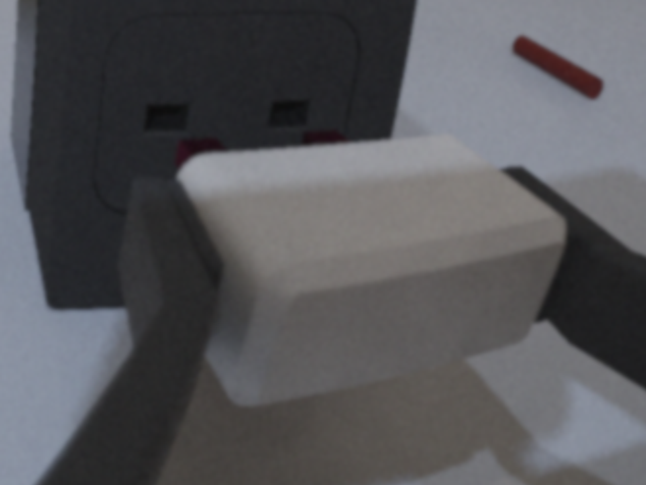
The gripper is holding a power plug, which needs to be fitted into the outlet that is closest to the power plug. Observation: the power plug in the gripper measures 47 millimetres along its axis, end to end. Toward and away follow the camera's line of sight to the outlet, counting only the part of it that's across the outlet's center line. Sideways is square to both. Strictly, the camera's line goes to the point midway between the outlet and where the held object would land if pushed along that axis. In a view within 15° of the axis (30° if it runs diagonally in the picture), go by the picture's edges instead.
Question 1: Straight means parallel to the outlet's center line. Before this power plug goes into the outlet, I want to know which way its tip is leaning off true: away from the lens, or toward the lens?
Toward the lens
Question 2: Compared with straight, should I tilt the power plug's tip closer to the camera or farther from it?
Farther from the camera.
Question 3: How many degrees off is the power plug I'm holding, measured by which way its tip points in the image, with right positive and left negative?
-5°
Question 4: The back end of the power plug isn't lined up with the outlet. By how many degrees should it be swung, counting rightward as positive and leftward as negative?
-5°
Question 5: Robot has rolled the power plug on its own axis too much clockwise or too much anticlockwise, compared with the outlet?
clockwise
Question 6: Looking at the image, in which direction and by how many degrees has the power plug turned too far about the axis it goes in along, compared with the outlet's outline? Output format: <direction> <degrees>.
clockwise 2
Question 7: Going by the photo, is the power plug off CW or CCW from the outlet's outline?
It's off 2° CW.
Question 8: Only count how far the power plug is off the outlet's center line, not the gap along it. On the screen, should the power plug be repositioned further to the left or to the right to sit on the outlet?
It should be repositioned further to the left.
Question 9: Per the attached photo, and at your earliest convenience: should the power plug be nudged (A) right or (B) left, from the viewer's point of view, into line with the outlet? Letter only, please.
B
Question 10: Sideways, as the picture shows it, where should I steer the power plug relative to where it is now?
Further left
